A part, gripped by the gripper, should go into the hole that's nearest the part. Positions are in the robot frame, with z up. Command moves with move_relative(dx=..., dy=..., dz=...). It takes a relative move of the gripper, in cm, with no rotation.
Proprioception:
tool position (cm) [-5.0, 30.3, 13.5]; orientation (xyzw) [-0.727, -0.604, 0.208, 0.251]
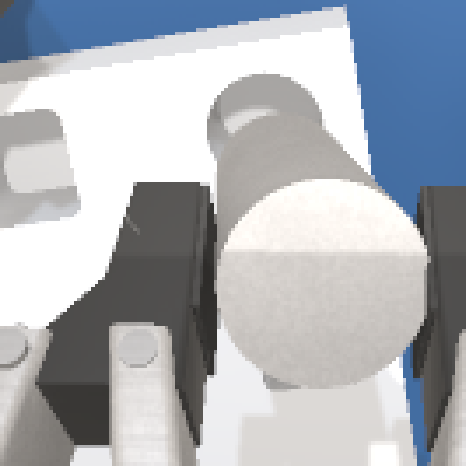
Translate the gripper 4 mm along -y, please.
move_relative(dx=0.0, dy=-0.4, dz=0.0)
